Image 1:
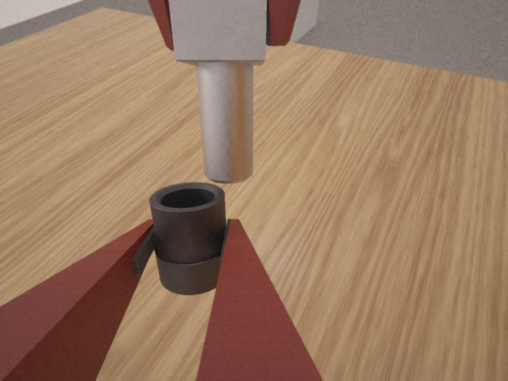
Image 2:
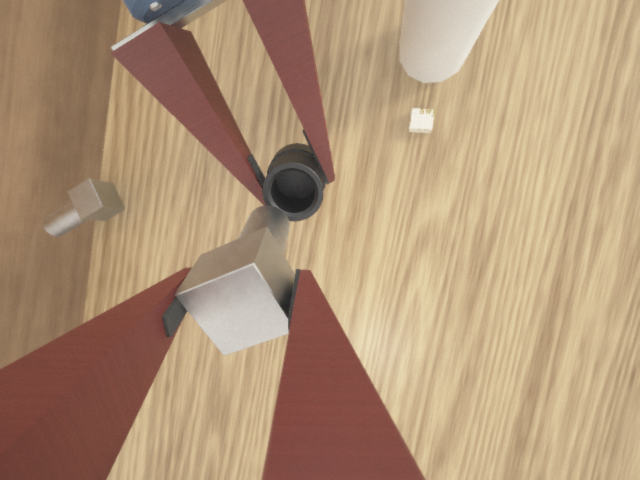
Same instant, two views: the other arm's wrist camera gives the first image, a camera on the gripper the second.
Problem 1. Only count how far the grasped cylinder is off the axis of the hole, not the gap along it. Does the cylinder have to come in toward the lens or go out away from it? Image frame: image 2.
in
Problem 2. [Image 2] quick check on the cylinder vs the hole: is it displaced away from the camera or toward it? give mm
away from the camera, 19.4 mm
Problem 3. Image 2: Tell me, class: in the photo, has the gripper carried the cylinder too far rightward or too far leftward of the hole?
It has carried it too far leftward.
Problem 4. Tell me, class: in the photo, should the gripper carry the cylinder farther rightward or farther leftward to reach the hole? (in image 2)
It should carry it farther rightward.
